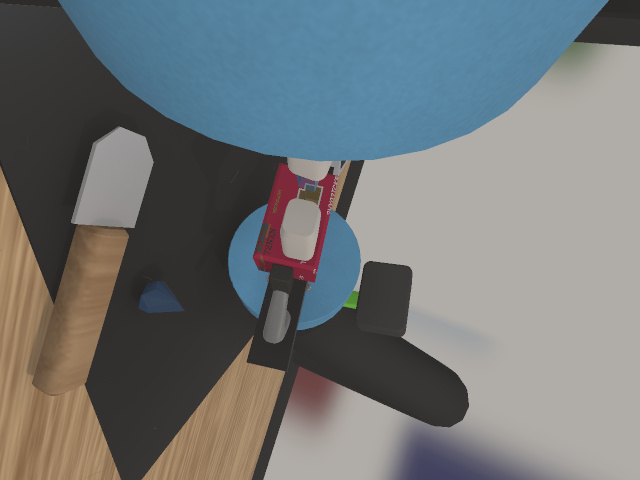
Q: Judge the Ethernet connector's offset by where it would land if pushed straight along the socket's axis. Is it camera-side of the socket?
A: Yes.
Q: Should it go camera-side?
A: No.
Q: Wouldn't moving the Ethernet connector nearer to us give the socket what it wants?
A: No
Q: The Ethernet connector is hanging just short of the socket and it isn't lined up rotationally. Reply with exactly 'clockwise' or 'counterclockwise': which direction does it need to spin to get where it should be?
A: counterclockwise
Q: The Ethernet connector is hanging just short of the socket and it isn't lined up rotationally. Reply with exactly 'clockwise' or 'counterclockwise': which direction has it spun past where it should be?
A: clockwise
